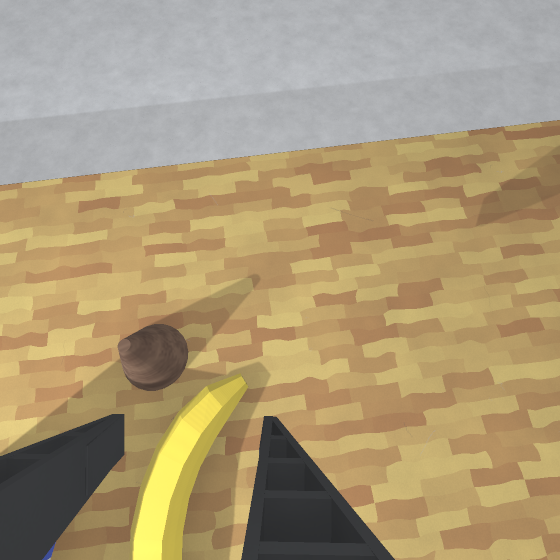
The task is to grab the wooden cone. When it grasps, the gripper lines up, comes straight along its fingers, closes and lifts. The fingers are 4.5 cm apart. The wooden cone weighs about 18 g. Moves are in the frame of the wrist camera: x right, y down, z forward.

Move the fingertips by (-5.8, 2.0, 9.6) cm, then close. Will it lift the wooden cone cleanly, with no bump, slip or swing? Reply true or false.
false

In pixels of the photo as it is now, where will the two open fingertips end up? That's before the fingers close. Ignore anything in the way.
(101, 395) and (175, 396)

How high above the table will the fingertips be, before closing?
2.1 cm

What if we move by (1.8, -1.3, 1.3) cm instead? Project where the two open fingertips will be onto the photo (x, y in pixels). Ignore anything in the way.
(189, 383) and (314, 385)

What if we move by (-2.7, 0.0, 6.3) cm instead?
(128, 378) and (216, 379)

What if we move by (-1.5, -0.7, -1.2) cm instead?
(55, 428) and (209, 430)

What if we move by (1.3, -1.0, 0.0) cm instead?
(166, 403) and (305, 405)

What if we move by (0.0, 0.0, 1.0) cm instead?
(137, 422) and (264, 423)

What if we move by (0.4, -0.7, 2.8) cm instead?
(166, 386) and (277, 387)

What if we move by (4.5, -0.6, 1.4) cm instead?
(264, 400) and (388, 402)

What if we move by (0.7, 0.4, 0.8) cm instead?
(155, 434) and (285, 436)
